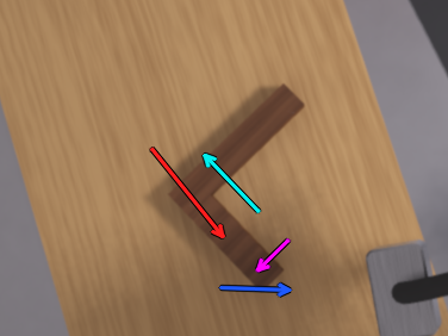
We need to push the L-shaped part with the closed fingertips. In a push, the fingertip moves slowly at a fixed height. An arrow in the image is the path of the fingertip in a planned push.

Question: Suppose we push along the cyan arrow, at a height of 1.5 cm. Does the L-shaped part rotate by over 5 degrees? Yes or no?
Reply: No
